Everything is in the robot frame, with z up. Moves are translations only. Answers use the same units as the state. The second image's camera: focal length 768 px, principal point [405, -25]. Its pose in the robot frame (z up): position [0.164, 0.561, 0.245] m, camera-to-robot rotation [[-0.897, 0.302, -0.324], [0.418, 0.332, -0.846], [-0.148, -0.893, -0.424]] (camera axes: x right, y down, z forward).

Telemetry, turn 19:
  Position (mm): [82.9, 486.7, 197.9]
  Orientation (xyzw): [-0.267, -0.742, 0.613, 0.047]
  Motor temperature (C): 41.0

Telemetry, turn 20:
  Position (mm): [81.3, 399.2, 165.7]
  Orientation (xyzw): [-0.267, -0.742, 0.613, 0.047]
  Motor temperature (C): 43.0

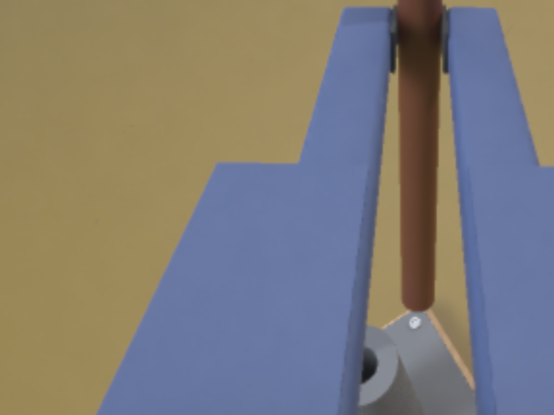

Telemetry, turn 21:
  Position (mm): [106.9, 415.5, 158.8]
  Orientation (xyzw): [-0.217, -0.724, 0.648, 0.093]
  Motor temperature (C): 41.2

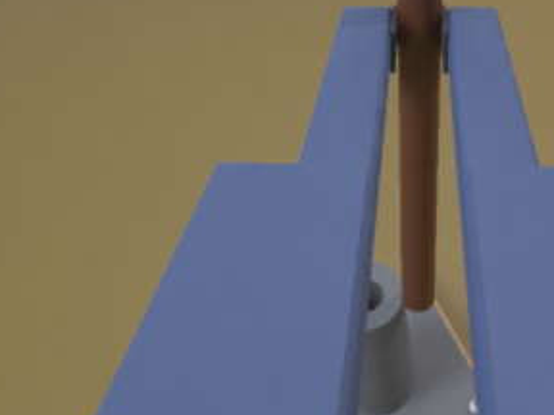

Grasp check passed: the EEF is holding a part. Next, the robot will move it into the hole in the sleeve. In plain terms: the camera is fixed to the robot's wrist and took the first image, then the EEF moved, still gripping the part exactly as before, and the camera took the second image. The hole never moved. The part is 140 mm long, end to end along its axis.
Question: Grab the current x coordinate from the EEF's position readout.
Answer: 106.9

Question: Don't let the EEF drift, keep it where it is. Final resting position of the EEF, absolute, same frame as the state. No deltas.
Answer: [106.9, 415.5, 158.8]

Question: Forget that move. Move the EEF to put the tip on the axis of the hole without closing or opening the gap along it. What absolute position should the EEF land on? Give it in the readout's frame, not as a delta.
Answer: [119.9, 404.9, 160.5]
